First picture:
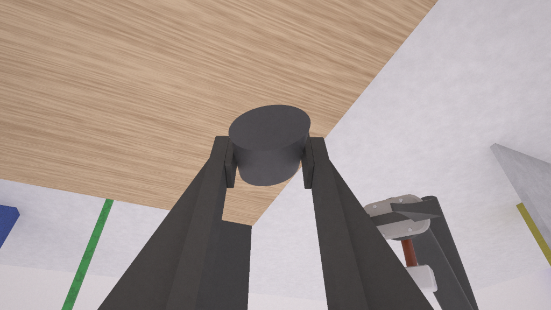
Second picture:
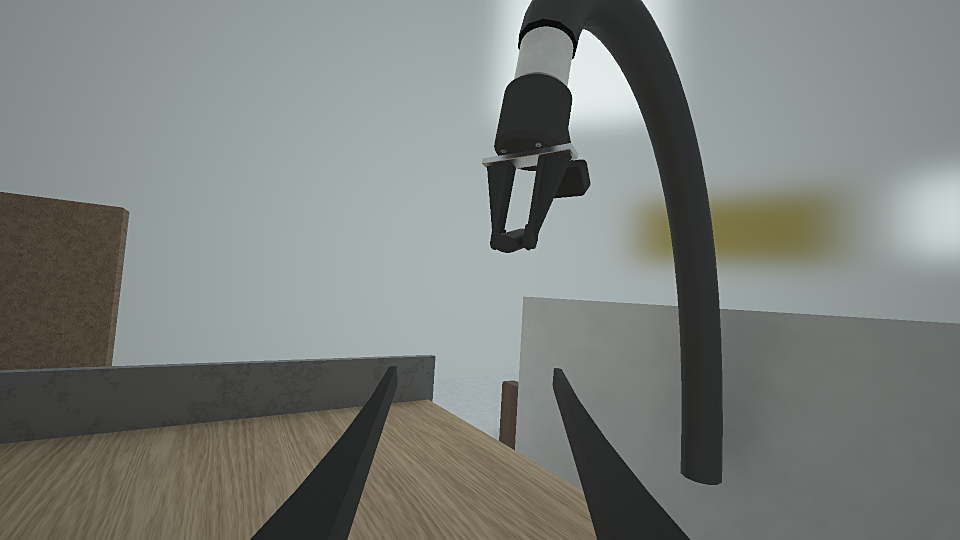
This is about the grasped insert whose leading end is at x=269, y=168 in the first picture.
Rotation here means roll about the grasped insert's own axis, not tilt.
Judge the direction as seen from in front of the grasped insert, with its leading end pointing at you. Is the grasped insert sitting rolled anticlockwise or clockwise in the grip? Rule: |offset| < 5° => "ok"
clockwise

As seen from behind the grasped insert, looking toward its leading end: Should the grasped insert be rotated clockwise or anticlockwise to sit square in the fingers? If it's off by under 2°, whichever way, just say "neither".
clockwise

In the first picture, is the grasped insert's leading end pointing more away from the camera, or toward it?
away

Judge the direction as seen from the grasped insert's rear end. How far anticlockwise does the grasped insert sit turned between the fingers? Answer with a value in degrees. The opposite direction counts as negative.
13

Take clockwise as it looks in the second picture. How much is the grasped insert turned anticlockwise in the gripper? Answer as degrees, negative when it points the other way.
-13
